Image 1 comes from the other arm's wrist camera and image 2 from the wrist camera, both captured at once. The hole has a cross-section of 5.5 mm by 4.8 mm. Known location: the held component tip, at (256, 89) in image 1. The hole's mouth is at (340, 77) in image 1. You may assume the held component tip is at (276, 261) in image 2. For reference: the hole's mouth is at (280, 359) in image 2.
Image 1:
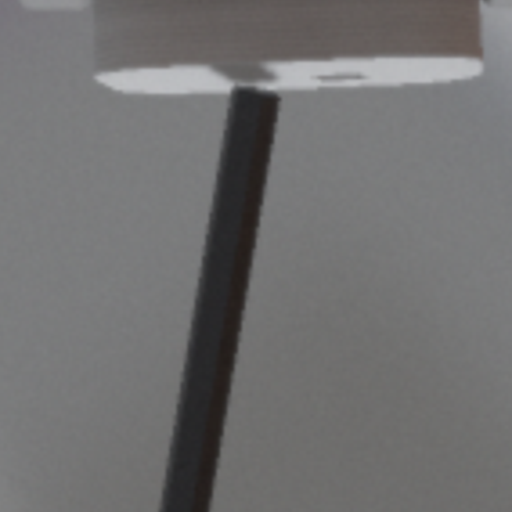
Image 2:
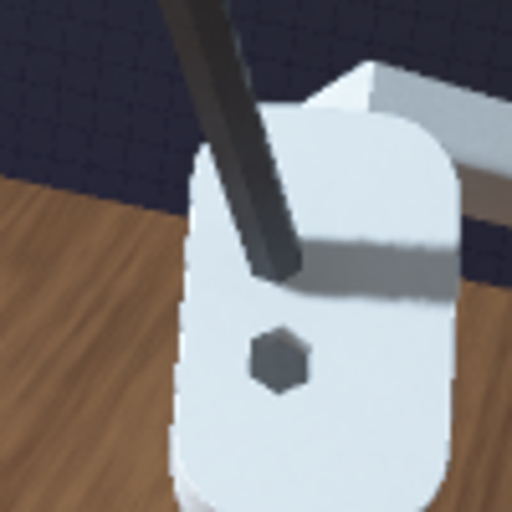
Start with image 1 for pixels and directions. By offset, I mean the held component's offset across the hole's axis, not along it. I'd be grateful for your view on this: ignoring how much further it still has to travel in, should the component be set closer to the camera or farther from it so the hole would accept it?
closer
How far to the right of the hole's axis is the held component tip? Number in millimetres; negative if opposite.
-7.4
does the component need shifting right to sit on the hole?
yes
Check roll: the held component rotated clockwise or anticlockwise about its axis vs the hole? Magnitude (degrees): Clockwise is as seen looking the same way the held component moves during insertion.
9.2° anticlockwise
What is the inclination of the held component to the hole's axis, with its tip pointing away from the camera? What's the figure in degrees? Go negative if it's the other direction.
-13.1
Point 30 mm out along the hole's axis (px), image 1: (354, 431)
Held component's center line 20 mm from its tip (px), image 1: (218, 311)
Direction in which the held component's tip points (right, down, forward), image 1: [0.17, -0.98, -0.06]
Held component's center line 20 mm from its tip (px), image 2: (234, 129)
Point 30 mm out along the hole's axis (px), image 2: (299, 263)
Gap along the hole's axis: 0.7 mm
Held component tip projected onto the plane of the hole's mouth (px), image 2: (276, 263)
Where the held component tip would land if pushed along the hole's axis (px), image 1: (256, 82)
